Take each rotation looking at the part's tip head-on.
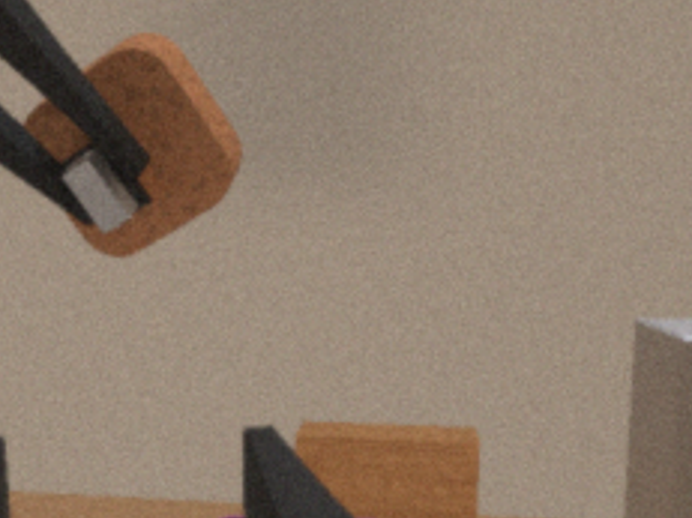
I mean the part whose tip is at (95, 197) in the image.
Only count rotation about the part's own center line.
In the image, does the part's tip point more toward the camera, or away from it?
Toward
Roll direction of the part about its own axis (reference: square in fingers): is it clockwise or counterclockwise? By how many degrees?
12° clockwise
